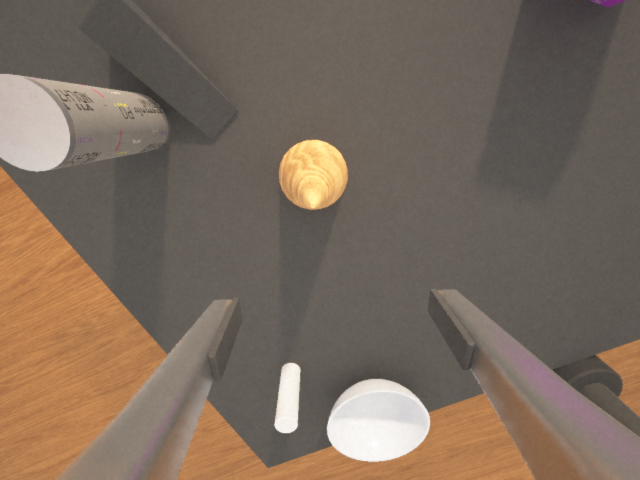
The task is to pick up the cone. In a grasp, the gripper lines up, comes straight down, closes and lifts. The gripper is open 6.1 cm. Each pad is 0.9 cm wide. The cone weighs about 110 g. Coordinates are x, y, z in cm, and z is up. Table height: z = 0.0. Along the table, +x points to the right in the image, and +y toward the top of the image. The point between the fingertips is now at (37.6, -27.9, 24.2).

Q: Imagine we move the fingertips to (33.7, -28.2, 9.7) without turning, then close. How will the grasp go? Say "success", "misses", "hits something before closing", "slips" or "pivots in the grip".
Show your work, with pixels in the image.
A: Open fingertips: (233, 203) and (311, 199)
Their height above the table: 9.7 cm
Way in: a finger hits the cone at (312, 207).
Answer: hits something before closing

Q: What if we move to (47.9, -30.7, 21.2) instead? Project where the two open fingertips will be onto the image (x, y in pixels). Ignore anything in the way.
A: (487, 319) and (619, 313)

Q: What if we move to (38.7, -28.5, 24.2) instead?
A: (277, 324) and (459, 316)

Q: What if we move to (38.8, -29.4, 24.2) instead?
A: (281, 345) and (457, 337)

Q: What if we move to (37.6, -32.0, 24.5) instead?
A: (250, 409) and (416, 401)

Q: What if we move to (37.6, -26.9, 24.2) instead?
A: (238, 281) and (432, 273)

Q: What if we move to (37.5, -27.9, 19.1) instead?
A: (261, 246) and (388, 241)

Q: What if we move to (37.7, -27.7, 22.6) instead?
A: (253, 280) and (418, 272)
